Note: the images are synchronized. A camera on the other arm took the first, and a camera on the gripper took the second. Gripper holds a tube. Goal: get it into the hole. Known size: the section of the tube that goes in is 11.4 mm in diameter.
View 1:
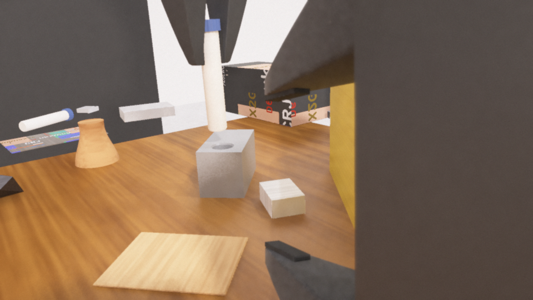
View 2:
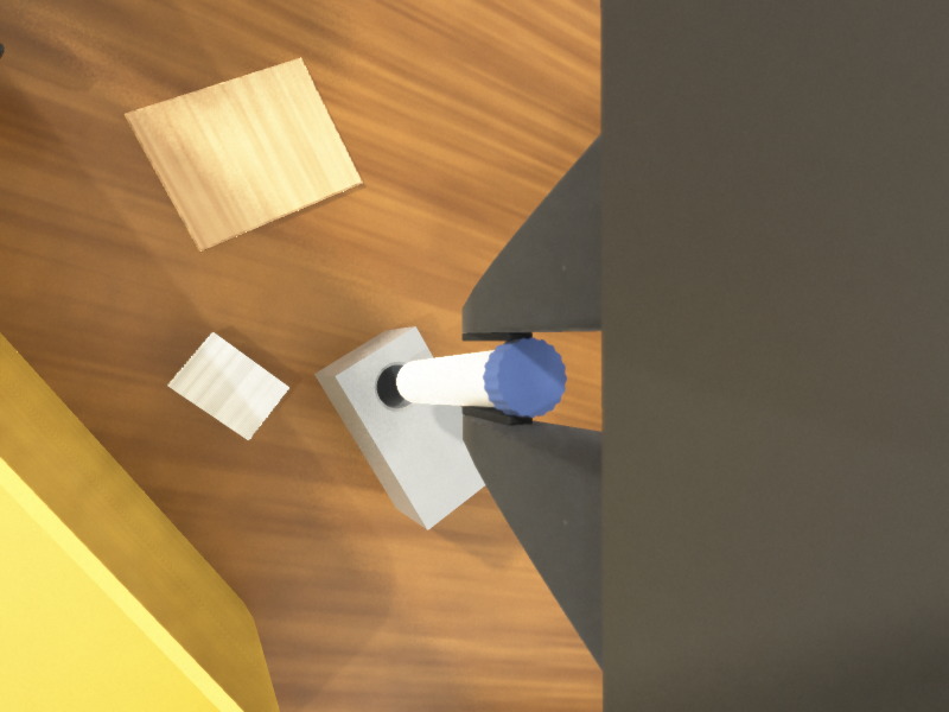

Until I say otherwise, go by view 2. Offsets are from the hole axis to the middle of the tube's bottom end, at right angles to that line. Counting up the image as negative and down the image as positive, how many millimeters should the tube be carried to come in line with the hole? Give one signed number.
+1.9 mm
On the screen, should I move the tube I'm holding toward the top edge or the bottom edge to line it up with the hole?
bottom
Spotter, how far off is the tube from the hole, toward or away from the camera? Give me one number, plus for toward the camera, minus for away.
-0.9 mm
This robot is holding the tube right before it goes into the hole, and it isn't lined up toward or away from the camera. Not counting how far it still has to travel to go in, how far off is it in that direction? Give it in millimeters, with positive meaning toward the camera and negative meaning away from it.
-0.9 mm
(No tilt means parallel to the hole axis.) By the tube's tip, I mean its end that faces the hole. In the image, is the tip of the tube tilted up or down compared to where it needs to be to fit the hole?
down
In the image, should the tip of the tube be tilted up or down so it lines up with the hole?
up
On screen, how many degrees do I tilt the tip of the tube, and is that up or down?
3°, up
